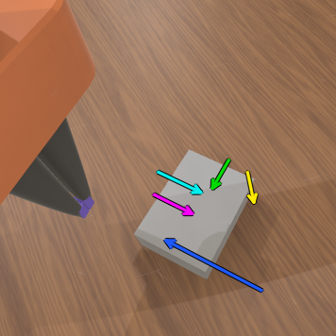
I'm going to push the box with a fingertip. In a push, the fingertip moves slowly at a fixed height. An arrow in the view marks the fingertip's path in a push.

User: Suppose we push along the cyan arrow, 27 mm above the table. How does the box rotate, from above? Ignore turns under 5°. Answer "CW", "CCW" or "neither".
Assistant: CW
